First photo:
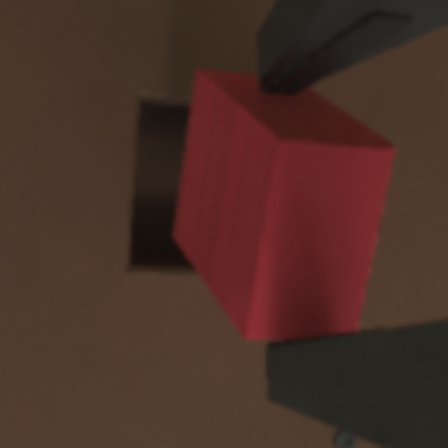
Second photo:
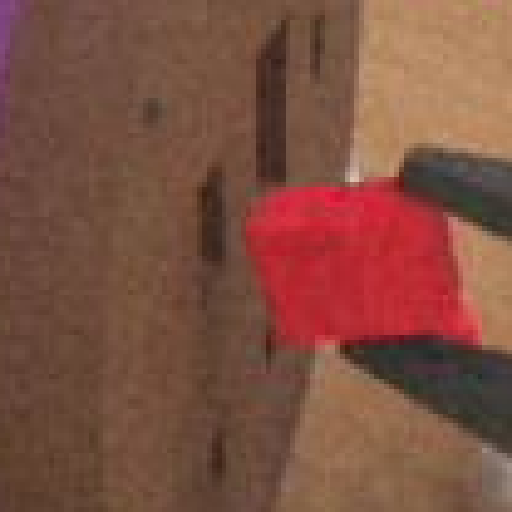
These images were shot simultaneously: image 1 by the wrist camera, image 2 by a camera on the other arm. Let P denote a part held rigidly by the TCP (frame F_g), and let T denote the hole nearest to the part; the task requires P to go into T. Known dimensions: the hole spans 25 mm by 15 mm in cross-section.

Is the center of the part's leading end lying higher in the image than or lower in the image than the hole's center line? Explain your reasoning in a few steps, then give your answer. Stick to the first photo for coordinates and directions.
Leading end at (232, 157), hole at (184, 185)
Gap along the axis ≈ 11.3 mm
Pushed straight in, it lands at (205, 155)
Its miss has a component of 32.8 px toward the top of the picture
Scale that way ≈ 6.67 px/mm
Offset = 32.8 / 6.67 = 4.9 mm
So: higher
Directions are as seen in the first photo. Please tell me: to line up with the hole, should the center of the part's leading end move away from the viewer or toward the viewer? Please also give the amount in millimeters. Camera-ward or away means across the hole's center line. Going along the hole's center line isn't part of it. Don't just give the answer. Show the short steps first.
The first photo: leading end at (232, 157), hole at (184, 185)
The second photo: leading end at (267, 268), hole at (212, 229)
Let g be the gap along the axis, d the offset away from the first photo's camera, and s the offset downward in the first photo
s ≈ -4.9 mm
In the first photo it looks 6.0 mm out along the axis: 0.31 g + 0.95 d + 0.05 s = 6.0
In the second photo it looks 11.0 mm out along the axis: 0.97 g - 0.22 d - 0.13 s = 11.0
Solving: g = 11.3 mm, d = 2.9 mm
So: toward, 2.9 mm
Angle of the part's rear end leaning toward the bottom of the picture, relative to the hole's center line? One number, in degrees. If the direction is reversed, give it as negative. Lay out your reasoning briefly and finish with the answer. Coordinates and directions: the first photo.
Leading end at (232, 157)
30 mm back along its center line: (308, 233)
If it were straight, that would be at (322, 164)
The difference has a component of 70.8 px toward the bottom of the picture
At about 8.61 px/mm, that's 70.8 / 8.61 = 8.2 mm
Its rear end leans asin(8.2 / 30) = 16° that way, so its leading end points toward the top of the picture
So: 16
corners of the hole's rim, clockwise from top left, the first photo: (141, 96), (237, 106), (224, 269), (130, 266)
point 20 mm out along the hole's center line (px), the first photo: (230, 193)
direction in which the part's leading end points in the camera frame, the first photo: [-0.32, -0.40, 0.86]
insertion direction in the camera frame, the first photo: [-0.37, -0.14, 0.92]
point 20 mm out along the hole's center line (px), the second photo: (317, 245)
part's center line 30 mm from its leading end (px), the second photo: (425, 253)
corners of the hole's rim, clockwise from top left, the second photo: (223, 151), (225, 263), (202, 306), (199, 191)
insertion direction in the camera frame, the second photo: [-0.98, -0.15, 0.14]
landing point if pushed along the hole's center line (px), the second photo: (208, 259)
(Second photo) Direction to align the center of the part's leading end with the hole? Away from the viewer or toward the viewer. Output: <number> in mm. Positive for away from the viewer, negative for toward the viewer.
-0.2
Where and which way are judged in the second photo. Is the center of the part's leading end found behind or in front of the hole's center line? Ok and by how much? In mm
behind, 0.2 mm
